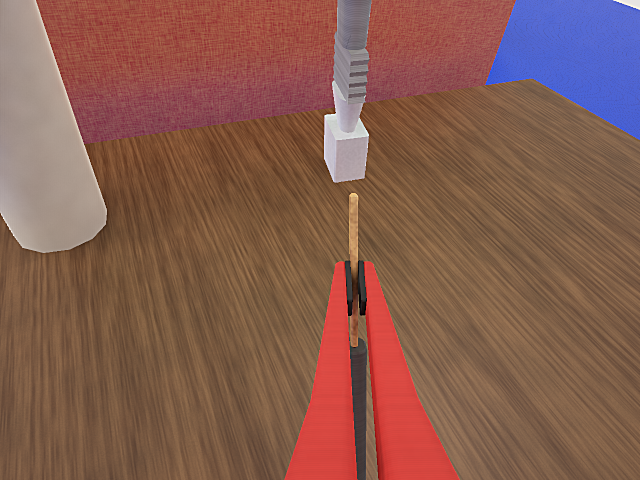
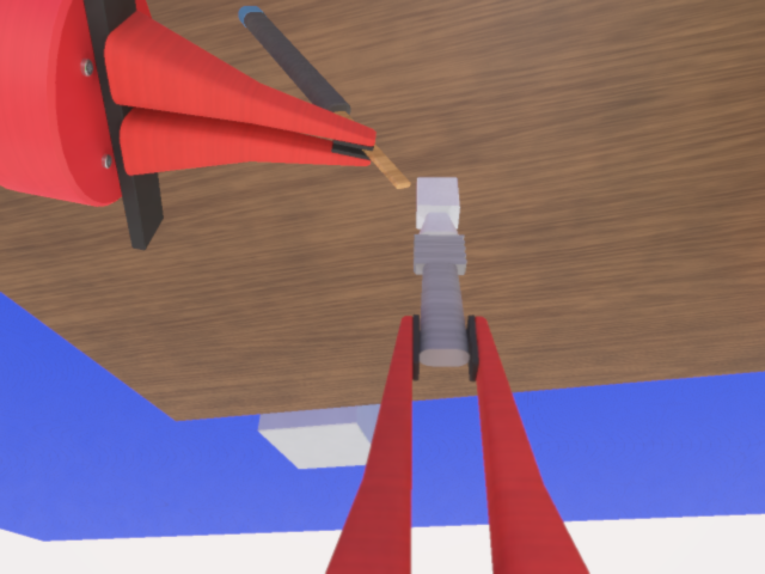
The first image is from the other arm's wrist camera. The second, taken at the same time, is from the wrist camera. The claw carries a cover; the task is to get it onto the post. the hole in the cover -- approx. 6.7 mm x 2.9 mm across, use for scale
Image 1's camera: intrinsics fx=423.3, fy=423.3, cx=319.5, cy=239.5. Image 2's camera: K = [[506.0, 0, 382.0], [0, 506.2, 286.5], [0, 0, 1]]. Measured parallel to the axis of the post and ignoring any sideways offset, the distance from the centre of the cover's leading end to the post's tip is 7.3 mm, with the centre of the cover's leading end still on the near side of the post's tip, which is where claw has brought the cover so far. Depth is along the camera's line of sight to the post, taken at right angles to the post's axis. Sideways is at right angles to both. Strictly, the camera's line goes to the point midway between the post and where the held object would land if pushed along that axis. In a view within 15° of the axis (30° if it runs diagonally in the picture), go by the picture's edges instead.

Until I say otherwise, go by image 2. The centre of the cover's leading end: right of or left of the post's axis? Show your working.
Leading end at (436, 188), post at (404, 186)
Gap along the axis ≈ 7.3 mm
Pushed straight on, it lands at (424, 176)
Its miss has a component of 21.6 px right
Scale that way ≈ 2.88 px/mm
Offset = 21.6 / 2.88 = 7.5 mm
Final answer: right
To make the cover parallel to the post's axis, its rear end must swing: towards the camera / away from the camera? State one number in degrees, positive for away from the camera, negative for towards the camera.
+25
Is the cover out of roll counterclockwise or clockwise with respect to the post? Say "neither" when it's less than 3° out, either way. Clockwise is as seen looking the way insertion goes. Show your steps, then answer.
Across its leading end, its midline runs from (416, 188) to (456, 189)
Matched to the post, that would run from (417, 184) to (455, 192)
So it's rolled about 14° counterclockwise
Final answer: counterclockwise
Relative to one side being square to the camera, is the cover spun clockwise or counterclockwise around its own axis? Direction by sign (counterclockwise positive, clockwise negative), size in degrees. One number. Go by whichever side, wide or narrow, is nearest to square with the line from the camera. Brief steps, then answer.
Across its leading end, its midline runs from (416, 188) to (456, 189)
Square to the camera, that would run from (416, 190) to (456, 187)
So it's rolled about 5° clockwise
Final answer: -5
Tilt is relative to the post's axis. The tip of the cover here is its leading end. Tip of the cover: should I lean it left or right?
Left.
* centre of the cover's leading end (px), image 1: (343, 167)
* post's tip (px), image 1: (353, 193)
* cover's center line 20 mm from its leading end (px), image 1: (347, 110)
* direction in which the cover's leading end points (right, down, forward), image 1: [-0.01, 0.68, 0.73]
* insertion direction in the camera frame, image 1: [0.02, 0.97, 0.23]
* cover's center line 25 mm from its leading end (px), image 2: (438, 237)
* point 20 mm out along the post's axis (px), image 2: (436, 222)
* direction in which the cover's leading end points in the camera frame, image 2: [0.04, -0.74, 0.67]
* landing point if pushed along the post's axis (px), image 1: (343, 190)
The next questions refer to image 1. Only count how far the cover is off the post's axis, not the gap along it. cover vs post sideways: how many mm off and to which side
3.2 mm, left
